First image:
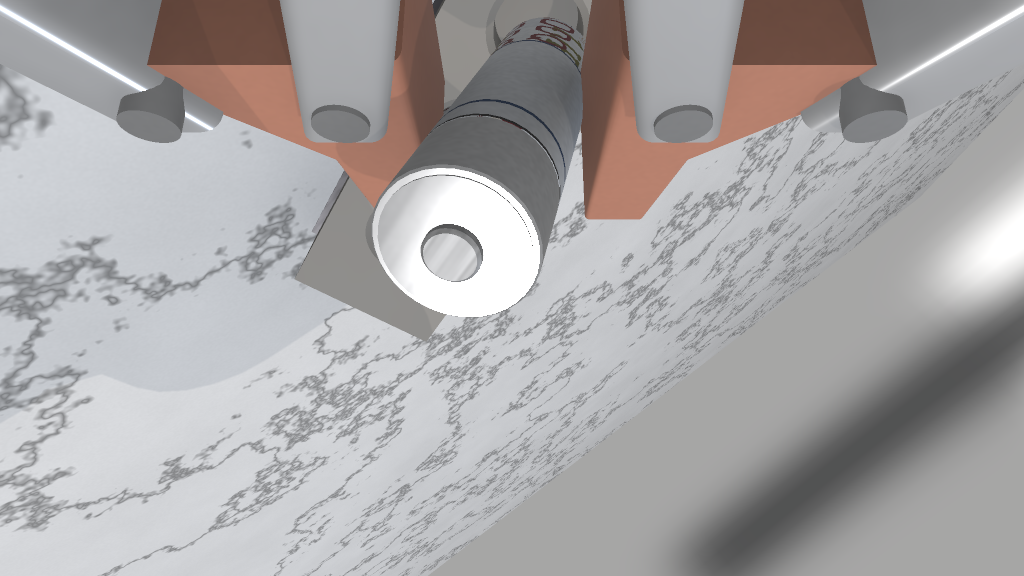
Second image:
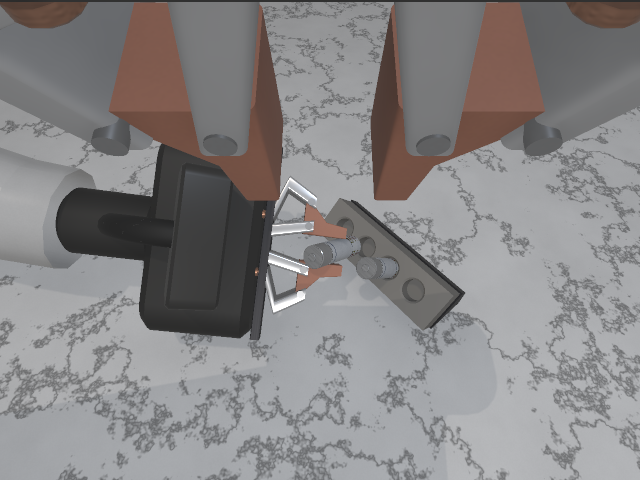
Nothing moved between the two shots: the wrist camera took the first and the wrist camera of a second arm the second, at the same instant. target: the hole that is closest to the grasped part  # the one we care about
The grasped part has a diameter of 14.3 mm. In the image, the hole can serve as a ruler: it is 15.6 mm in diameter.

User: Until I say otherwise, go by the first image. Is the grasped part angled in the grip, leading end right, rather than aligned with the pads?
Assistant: Yes
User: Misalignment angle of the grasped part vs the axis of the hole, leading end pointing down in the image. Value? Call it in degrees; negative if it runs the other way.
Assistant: 0
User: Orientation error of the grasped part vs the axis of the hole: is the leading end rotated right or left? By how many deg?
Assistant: Right, 11°
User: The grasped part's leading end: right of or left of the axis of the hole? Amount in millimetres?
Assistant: Right, 0.2 mm
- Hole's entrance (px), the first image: [538, 34]
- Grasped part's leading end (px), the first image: [544, 69]
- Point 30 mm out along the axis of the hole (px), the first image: [546, 89]
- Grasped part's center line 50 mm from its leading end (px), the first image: [454, 249]
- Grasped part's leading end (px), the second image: [351, 245]
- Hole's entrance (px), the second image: [364, 247]
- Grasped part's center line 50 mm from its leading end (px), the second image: [312, 257]
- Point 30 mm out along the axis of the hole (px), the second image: [346, 245]
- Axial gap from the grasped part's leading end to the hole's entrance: 21.3 mm
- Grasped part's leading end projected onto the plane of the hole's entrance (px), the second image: [364, 247]
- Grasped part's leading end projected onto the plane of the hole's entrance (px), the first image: [539, 33]
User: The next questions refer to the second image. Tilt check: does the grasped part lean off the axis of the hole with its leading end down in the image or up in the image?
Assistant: Up
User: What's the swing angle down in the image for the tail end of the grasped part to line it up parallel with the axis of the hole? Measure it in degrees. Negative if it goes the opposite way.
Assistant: -11
